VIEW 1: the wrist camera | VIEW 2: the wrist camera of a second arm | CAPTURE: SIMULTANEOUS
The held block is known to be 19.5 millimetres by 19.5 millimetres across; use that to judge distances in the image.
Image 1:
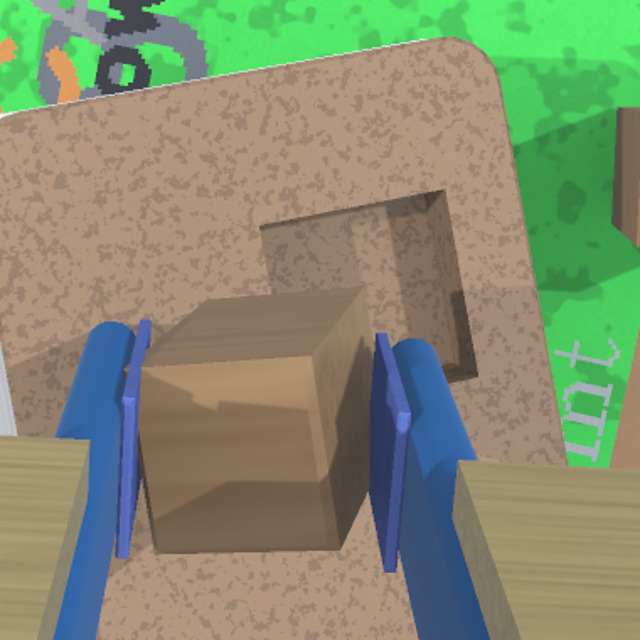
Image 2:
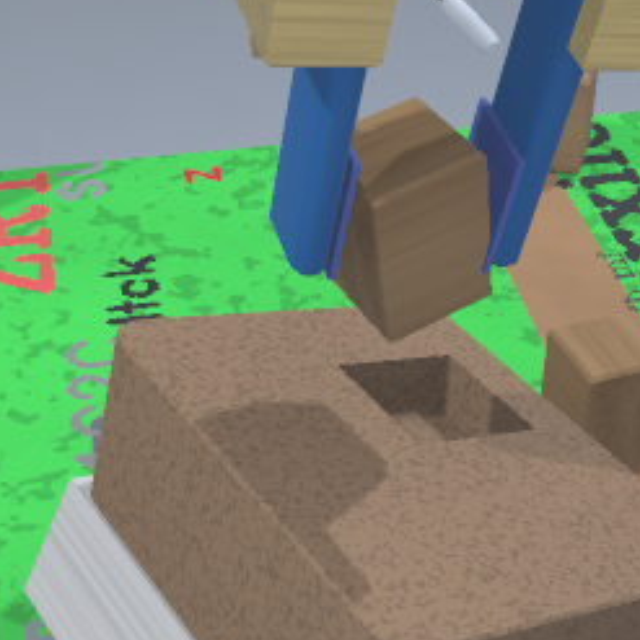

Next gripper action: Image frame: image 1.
Swing the held block's tail end 25° right and 8° toward the top of the picture, pivoting on its leading end. Move the held block 14.8 mm right and 4.8 mm toward the top of the picture. Then guide it straight in.

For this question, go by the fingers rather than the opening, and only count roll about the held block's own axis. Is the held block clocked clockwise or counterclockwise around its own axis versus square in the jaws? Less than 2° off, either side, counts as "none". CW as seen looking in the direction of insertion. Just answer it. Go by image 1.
Counterclockwise
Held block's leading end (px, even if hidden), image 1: (298, 370)
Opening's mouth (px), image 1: (370, 302)
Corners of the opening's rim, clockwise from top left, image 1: (258, 225), (445, 188), (478, 377), (293, 417)
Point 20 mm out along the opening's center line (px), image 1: (409, 323)
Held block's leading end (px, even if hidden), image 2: (410, 290)
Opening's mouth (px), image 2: (436, 397)
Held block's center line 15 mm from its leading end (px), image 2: (403, 217)
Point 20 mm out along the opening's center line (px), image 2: (467, 299)
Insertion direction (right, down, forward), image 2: [-0.26, 0.80, 0.55]
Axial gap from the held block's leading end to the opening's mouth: 23.6 mm
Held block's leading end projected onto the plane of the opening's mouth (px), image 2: (375, 410)
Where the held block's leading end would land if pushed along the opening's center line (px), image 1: (265, 339)

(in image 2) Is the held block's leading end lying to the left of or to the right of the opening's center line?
Left

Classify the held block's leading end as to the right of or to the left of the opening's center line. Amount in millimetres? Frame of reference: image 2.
Left, 9.8 mm
